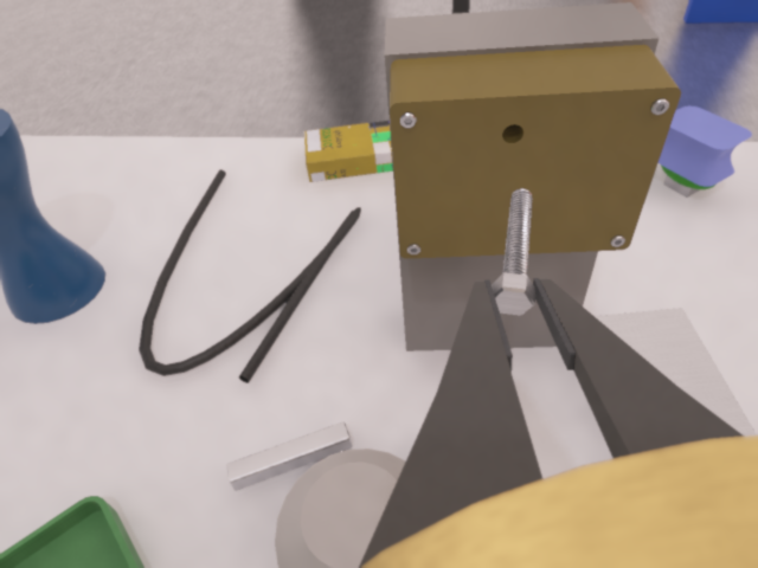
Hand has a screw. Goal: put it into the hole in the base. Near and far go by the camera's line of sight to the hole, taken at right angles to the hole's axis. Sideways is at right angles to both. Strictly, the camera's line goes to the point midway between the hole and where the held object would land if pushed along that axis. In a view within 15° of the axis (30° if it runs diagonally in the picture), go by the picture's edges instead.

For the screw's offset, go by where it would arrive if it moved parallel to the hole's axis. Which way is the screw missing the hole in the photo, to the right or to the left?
It's missing it to the left.
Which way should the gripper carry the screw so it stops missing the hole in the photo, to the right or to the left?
It should carry it to the right.
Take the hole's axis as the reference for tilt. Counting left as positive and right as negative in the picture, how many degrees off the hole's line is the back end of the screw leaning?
11°
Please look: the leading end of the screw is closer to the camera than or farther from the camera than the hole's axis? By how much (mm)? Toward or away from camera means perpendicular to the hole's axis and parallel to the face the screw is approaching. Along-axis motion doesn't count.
farther, 5.5 mm
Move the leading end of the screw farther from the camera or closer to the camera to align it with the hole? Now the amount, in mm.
closer, 5.5 mm
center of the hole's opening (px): (513, 134)
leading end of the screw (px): (521, 196)
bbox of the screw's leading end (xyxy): [511, 188, 532, 204]
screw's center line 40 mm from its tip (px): (512, 298)
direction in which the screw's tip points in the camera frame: [0.21, -0.72, 0.66]
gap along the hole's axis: 24.0 mm
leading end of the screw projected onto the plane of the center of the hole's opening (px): (510, 150)
